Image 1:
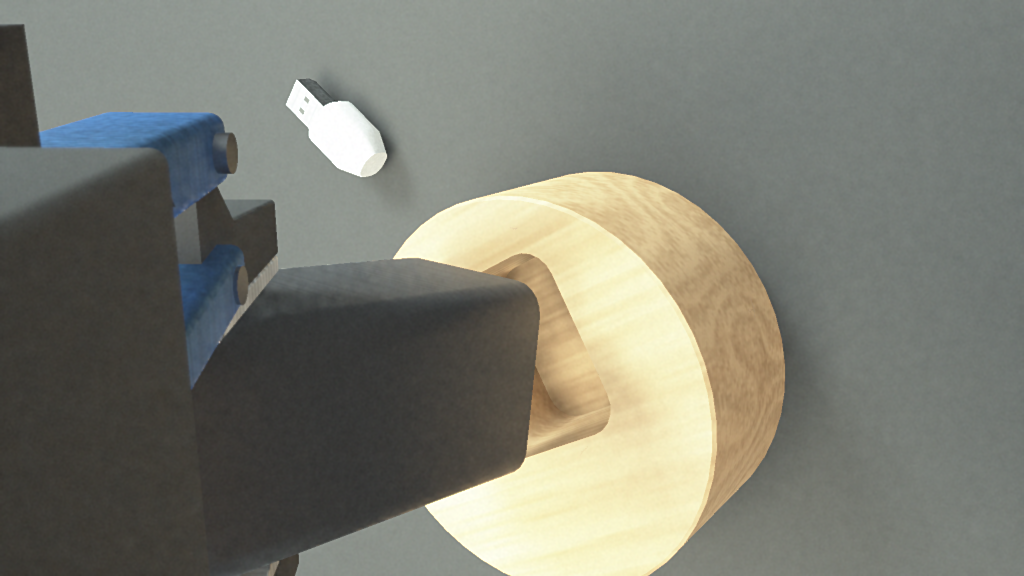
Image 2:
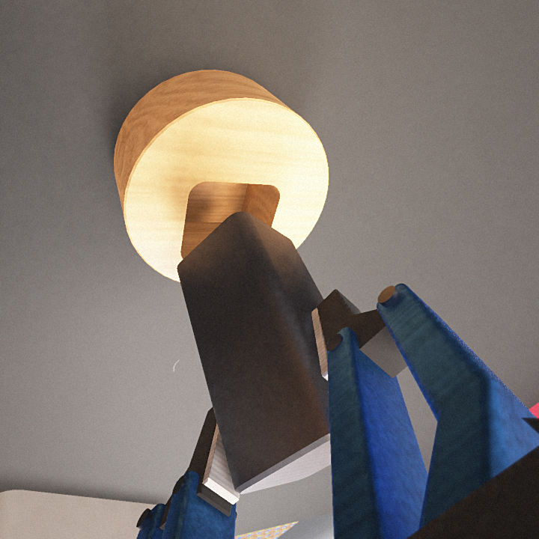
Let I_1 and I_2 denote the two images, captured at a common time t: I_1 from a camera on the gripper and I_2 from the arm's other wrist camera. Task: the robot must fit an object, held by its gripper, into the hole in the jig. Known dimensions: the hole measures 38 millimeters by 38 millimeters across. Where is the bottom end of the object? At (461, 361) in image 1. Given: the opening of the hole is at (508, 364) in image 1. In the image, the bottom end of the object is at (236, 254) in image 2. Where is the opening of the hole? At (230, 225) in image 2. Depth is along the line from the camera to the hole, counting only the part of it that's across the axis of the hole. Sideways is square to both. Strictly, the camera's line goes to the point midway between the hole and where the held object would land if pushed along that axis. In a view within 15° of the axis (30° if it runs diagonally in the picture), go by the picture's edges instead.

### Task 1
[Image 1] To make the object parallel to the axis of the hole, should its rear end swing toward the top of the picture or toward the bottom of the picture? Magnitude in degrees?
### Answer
down, 9°

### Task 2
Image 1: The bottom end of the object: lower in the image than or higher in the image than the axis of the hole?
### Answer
higher

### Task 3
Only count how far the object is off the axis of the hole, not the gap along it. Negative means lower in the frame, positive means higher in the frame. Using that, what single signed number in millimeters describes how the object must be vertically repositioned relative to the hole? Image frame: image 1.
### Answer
-4.5 mm

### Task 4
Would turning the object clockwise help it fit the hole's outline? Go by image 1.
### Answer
No.

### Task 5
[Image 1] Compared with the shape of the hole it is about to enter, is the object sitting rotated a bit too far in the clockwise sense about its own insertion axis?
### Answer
Yes
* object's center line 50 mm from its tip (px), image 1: (238, 410)
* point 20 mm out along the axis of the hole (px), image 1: (446, 395)
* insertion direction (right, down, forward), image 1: [0.57, -0.23, 0.79]
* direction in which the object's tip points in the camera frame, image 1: [0.63, -0.09, 0.77]
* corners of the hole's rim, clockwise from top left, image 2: (190, 180), (284, 185), (261, 259), (178, 264)
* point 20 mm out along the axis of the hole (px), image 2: (247, 255)
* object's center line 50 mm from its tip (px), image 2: (284, 372)
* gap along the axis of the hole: 13.8 mm
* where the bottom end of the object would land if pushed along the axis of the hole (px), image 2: (225, 234)
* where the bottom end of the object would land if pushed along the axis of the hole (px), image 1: (503, 341)
